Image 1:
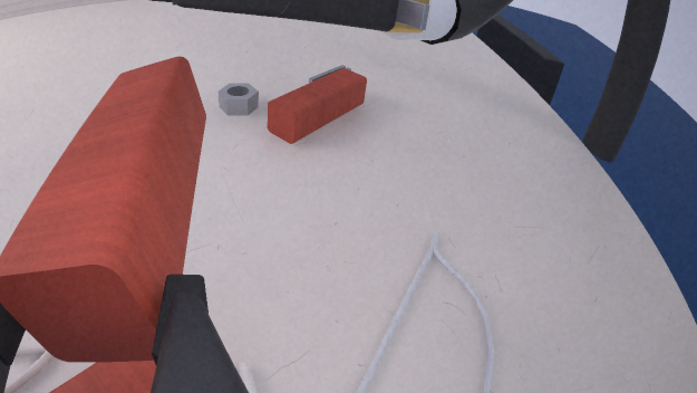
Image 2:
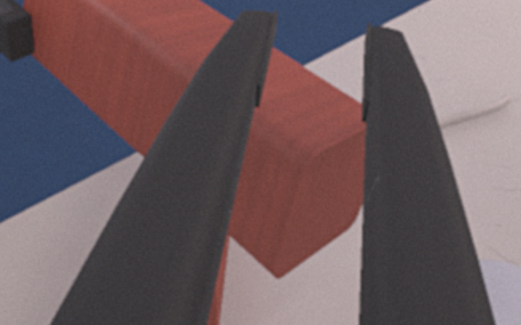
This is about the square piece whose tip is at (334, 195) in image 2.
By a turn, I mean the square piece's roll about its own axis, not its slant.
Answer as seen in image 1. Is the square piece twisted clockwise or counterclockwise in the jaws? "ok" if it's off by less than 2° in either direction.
counterclockwise
